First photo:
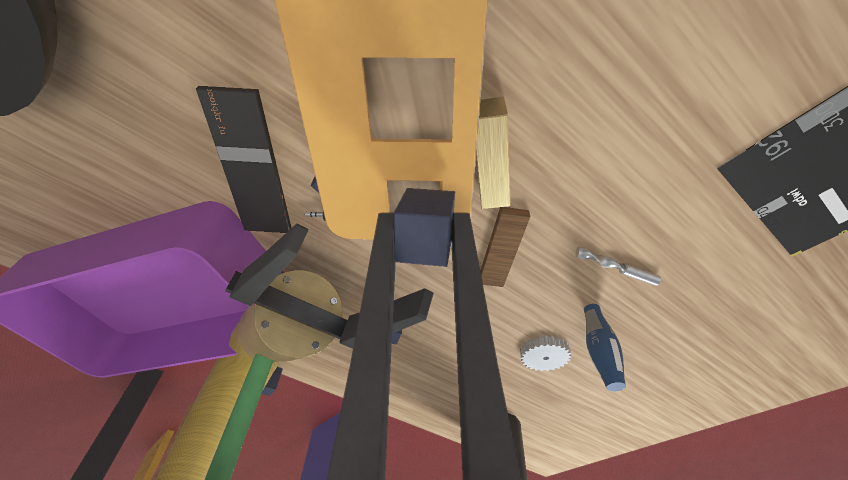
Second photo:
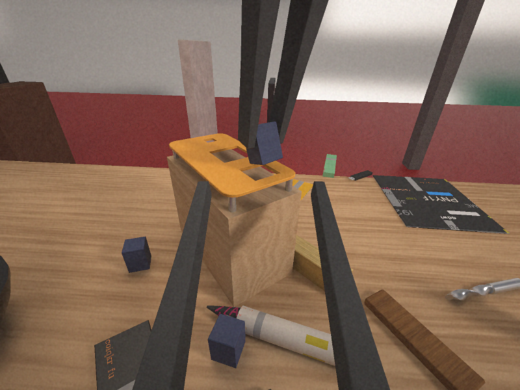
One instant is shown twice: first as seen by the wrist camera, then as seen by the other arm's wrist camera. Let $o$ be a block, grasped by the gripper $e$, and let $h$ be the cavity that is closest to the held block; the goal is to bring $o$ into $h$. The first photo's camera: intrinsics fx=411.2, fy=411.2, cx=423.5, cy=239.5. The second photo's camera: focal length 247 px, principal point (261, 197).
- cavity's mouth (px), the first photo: (413, 203)
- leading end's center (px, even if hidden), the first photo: (430, 211)
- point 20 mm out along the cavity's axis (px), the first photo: (410, 238)
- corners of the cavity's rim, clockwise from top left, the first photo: (386, 181), (439, 182), (439, 223), (390, 222)
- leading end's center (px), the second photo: (266, 161)
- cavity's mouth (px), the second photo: (259, 171)
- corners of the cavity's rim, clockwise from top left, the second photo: (240, 169), (262, 163), (278, 172), (255, 179)
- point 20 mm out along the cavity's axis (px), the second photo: (259, 144)
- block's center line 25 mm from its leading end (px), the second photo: (258, 126)
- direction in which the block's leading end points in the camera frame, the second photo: [0.22, 0.92, 0.33]
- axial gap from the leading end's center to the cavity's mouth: 6.0 mm
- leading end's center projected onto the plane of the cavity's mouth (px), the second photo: (265, 168)
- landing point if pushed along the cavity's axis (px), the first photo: (430, 202)
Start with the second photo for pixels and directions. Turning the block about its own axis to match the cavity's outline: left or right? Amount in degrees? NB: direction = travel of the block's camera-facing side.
right, 1.2°
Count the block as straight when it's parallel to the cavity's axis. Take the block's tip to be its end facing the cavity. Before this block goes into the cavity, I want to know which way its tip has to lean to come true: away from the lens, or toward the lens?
Away from the lens
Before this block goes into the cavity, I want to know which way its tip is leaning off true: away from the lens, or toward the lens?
Toward the lens
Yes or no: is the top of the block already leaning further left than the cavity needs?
yes
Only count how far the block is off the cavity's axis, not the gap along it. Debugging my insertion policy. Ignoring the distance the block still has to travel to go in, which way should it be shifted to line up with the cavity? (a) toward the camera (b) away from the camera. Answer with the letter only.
a
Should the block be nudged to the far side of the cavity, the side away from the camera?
No
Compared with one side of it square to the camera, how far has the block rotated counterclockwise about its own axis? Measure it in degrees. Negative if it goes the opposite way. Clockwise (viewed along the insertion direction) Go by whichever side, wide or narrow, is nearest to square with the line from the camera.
31.7
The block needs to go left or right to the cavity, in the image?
Left
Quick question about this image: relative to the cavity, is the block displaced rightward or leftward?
It's displaced rightward.
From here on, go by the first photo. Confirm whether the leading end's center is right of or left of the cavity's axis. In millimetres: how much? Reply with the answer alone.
right, 6.5 mm
